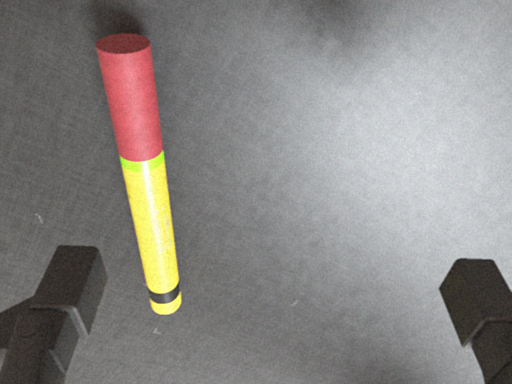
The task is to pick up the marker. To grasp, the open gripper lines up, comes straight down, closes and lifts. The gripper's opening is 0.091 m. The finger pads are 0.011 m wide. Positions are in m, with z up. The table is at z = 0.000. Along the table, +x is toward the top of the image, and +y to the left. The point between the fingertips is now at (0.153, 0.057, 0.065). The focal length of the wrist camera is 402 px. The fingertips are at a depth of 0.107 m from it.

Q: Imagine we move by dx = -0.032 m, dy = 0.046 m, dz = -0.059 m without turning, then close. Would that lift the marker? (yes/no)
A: yes

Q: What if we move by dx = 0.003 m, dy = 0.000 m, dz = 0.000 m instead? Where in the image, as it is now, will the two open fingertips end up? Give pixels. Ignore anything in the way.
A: (101, 256) and (449, 267)

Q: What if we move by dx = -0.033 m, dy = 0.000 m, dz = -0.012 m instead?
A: (138, 295) and (403, 302)

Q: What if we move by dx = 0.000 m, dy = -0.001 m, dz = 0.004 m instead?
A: (104, 275) and (455, 286)

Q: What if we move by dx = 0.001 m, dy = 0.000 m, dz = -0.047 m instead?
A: (141, 152) and (399, 163)

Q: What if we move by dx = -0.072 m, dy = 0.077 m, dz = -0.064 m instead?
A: (22, 251) and (204, 257)
